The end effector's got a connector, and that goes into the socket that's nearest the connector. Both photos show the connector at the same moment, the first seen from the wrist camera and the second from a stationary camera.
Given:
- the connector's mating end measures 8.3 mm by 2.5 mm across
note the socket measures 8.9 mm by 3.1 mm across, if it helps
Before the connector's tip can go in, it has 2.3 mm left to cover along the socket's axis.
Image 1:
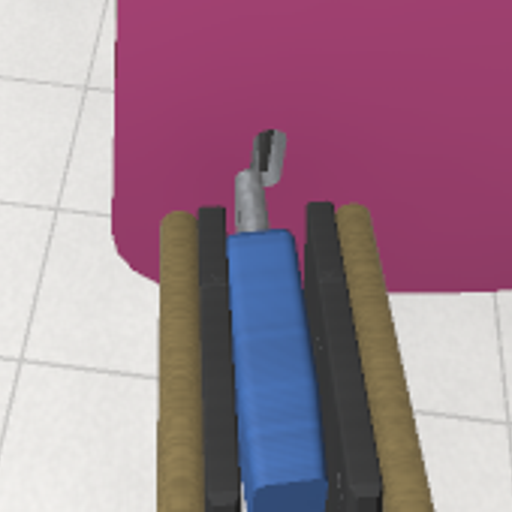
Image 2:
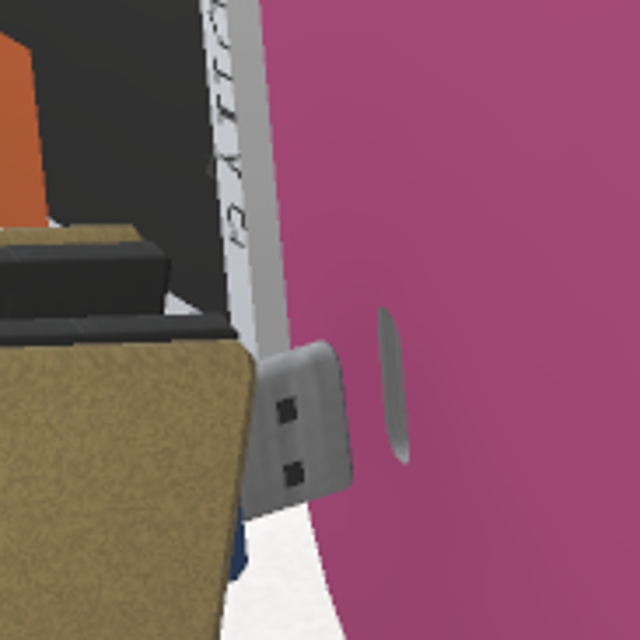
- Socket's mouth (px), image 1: [267, 158]
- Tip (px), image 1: [247, 193]
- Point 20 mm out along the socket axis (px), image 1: [286, 386]
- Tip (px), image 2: [338, 413]
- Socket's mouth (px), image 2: [393, 385]
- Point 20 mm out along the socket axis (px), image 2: [21, 492]
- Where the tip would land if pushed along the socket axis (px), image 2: [381, 401]
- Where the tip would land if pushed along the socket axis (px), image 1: [246, 170]
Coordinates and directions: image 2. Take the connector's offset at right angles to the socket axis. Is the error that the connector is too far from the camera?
Yes
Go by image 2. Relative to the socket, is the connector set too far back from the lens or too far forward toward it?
Too far back from the lens, 3 mm.
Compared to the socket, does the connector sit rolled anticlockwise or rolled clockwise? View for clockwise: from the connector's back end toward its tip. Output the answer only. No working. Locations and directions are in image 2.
Anticlockwise
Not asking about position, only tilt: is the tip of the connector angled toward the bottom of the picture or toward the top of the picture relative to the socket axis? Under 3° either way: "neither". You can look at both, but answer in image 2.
neither
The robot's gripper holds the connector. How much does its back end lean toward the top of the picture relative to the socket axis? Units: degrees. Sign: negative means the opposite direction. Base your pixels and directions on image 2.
-2
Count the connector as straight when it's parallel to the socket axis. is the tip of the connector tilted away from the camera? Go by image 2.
yes
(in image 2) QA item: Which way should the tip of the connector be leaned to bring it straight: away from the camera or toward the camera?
The tip should be leaned 3° toward the camera.
